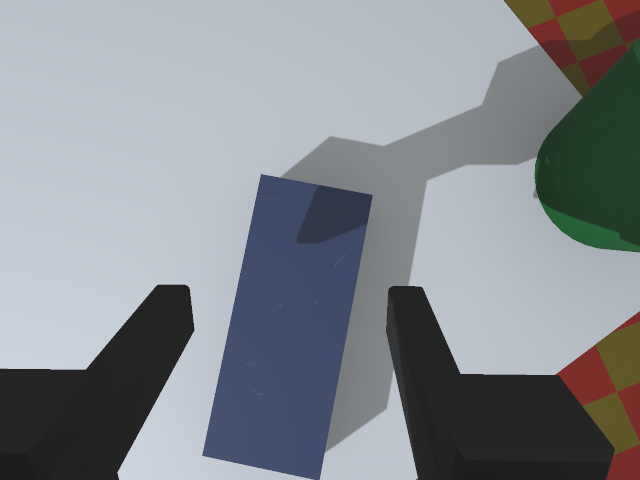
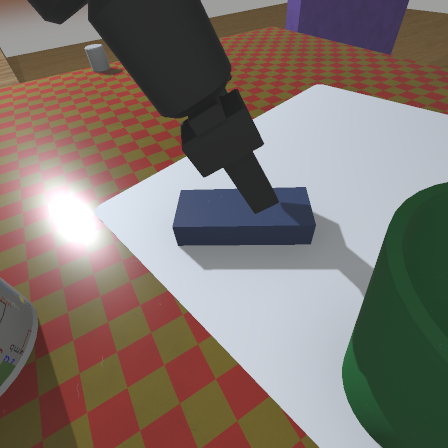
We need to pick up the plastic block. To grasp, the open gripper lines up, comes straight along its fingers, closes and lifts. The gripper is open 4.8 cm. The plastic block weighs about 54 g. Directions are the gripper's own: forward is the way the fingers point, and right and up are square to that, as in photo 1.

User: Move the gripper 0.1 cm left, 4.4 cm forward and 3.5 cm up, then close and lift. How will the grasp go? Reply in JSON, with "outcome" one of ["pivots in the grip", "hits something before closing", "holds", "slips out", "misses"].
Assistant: {"outcome": "misses"}

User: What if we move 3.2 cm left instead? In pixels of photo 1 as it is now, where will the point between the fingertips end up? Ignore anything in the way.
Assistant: (159, 309)

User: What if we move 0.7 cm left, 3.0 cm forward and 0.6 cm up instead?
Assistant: (272, 244)
